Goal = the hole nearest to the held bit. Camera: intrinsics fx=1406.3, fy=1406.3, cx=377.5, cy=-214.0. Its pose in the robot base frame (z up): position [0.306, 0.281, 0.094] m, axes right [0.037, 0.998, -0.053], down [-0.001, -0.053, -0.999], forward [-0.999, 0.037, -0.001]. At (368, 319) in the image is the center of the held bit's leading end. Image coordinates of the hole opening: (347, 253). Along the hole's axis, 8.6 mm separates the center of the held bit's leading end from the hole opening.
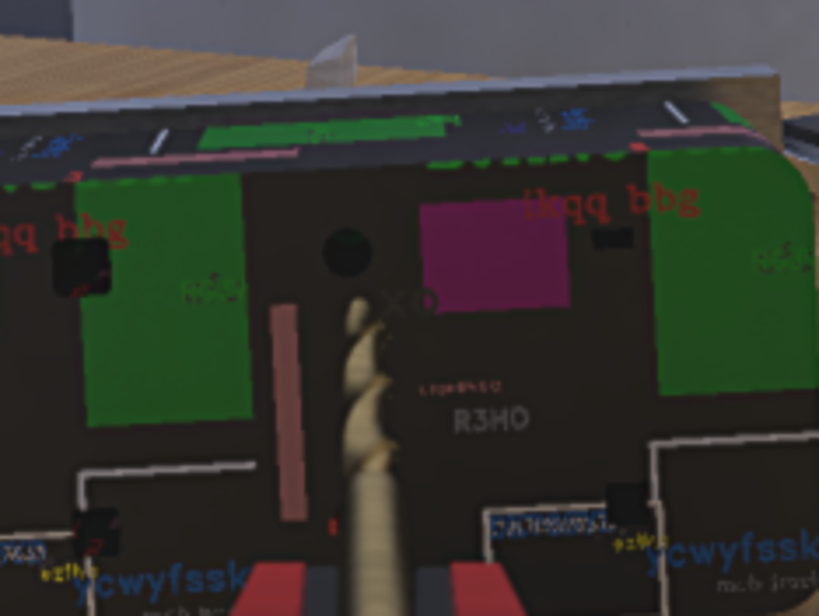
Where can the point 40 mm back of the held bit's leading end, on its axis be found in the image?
(373, 531)
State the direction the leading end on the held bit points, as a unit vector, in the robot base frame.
[-1.00, 0.02, 0.01]
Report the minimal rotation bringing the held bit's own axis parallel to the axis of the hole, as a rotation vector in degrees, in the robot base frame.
[0, 0, -1]
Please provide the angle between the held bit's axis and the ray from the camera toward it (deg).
21.1 degrees
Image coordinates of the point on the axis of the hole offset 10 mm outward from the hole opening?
(345, 286)
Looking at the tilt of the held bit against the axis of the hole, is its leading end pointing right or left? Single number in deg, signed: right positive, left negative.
-1.0
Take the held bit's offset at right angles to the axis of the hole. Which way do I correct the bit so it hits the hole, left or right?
left
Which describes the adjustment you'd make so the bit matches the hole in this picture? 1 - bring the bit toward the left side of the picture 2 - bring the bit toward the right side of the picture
1
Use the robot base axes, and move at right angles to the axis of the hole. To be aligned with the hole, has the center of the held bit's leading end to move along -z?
no
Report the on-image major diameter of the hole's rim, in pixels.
50 px
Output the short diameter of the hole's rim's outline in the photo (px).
49 px
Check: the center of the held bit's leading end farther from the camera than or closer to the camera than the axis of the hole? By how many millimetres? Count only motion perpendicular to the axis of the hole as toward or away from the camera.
farther, 3.7 mm
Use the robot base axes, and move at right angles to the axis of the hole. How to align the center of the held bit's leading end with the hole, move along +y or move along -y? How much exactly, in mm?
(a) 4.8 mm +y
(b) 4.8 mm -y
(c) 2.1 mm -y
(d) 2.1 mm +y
c
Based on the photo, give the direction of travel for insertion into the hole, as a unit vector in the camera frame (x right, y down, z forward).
[0.00, 0.00, 1.00]
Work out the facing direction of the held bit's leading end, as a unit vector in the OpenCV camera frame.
[-0.02, -0.01, 1.00]
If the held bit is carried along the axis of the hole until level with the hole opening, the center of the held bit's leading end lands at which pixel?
(368, 288)
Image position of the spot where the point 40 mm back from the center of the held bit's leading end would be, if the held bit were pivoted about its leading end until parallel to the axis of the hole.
(364, 528)
